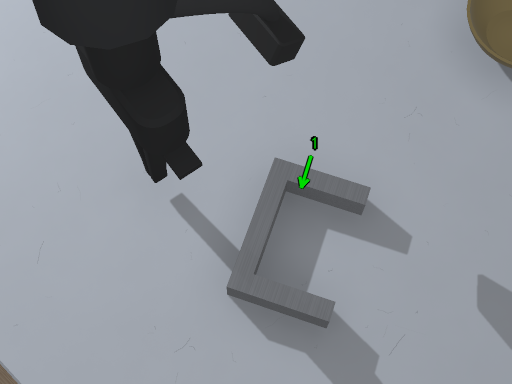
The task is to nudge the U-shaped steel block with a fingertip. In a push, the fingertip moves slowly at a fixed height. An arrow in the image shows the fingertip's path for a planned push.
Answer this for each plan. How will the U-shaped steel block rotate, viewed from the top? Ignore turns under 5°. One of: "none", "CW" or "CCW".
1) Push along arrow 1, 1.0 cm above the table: none
